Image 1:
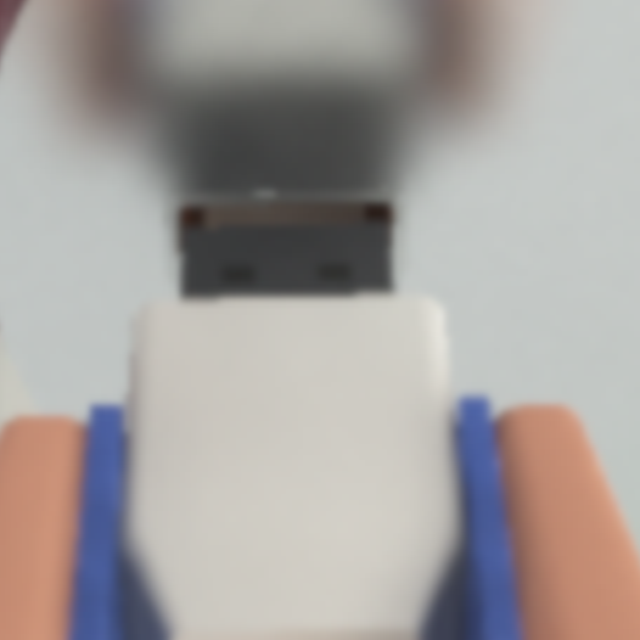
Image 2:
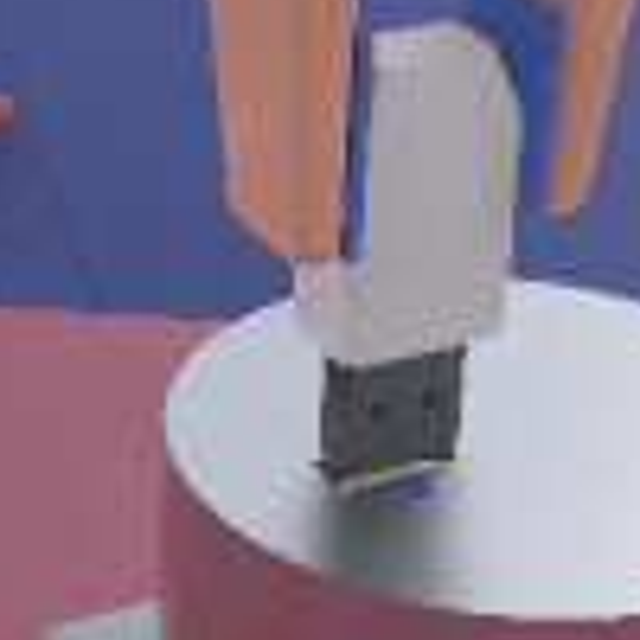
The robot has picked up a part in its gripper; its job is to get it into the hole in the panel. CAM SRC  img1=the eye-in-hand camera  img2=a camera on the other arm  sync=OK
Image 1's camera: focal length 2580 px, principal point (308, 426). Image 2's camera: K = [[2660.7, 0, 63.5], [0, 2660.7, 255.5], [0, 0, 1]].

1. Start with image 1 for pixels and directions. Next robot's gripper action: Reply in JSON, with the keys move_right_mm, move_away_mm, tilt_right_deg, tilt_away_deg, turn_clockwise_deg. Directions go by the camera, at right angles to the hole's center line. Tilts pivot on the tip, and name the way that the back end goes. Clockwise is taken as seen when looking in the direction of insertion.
{"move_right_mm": 0.0, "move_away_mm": -0.2, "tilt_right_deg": 0, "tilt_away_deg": 0, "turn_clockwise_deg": 0}
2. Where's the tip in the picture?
(286, 255)
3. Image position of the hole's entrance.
(286, 241)
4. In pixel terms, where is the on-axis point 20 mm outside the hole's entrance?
(291, 436)
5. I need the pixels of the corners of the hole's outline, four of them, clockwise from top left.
(175, 205), (394, 200), (394, 276), (179, 281)
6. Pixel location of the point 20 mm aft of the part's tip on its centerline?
(290, 453)
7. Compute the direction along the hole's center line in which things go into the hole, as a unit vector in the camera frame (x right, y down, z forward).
[-0.02, -0.57, 0.82]
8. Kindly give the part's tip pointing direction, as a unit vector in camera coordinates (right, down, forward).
[-0.02, -0.57, 0.82]
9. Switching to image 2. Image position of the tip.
(388, 449)
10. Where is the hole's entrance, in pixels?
(386, 461)
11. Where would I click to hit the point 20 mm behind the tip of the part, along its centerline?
(403, 247)
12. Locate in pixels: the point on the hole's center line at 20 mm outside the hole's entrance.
(401, 260)
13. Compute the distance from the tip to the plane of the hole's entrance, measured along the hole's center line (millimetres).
1.3
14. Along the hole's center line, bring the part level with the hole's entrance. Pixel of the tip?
(387, 462)
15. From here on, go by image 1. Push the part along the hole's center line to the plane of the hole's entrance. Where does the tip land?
(286, 244)
